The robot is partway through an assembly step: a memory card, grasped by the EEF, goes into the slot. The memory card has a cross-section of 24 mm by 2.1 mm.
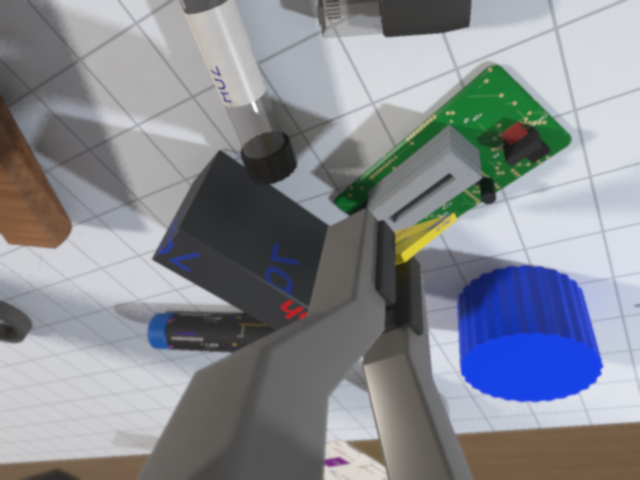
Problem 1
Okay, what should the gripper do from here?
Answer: Swing the memory card's back end 24° to the right and 24° further from the camera, pivoting on its leading end. Turn it 15° anticlockwise, as seen from its back end. Shift the memory card 1 mm to the right and 1 mm nearer to the camera. Then guide it straight in.

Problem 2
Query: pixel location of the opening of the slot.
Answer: (420, 199)

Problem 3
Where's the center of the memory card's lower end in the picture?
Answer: (417, 228)

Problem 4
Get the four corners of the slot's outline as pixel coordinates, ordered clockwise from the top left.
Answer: (387, 218), (449, 172), (456, 178), (394, 223)

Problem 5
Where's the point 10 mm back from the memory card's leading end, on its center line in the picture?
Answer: (402, 239)

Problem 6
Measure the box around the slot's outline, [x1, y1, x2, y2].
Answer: [387, 172, 456, 223]

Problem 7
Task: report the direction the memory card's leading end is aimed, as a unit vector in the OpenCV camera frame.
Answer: [0.57, -0.32, 0.76]

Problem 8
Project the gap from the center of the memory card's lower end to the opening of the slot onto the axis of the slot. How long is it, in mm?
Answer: 11 mm

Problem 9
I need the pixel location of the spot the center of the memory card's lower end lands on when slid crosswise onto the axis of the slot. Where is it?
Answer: (419, 224)

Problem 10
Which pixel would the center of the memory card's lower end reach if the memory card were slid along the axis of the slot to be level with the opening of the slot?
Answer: (418, 202)
